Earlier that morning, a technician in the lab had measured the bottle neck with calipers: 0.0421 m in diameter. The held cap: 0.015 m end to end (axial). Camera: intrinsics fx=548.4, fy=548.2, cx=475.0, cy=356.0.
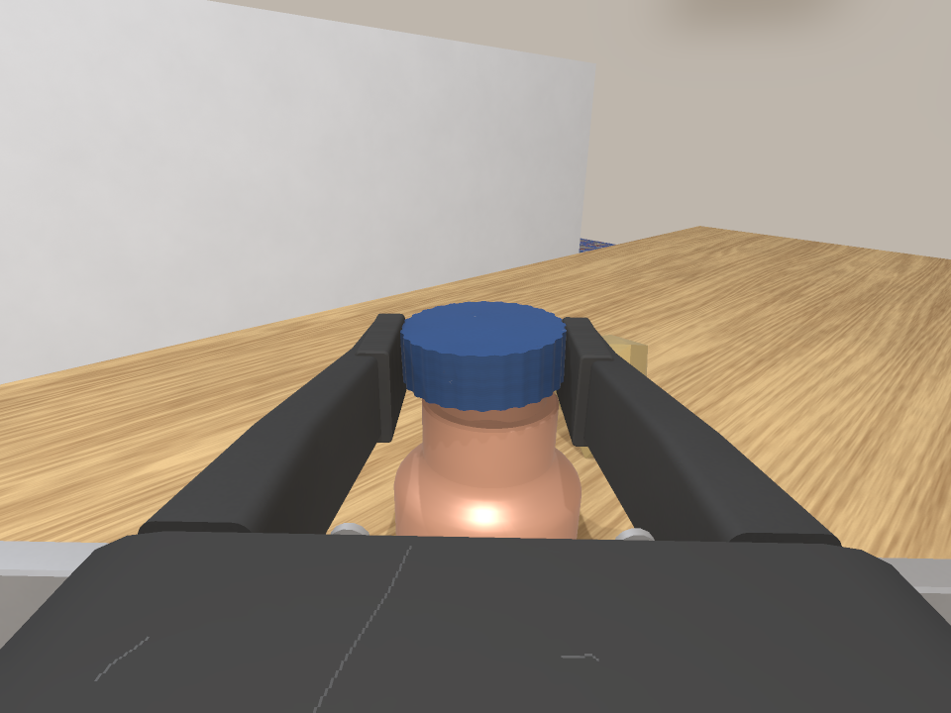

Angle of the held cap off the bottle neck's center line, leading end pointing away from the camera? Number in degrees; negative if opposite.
0
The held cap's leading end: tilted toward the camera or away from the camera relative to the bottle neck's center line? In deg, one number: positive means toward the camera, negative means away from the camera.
0
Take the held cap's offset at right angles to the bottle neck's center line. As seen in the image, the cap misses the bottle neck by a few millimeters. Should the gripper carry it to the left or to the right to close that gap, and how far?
To the right, 2.3 mm
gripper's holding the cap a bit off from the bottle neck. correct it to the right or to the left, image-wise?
to the right
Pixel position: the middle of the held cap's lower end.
(483, 373)
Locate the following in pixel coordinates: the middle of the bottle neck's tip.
(490, 395)
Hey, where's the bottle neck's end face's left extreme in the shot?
(425, 393)
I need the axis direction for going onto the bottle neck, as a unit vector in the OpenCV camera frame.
[-0.02, 0.92, 0.38]
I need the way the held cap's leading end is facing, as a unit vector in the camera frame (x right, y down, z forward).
[0.01, 0.92, 0.38]
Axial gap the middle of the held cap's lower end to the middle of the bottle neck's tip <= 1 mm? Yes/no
no
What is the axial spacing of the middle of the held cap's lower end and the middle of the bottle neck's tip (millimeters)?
8.1
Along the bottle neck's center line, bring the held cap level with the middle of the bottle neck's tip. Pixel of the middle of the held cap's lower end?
(482, 398)
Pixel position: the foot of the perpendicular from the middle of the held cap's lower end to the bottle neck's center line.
(491, 371)
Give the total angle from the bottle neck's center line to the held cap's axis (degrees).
2
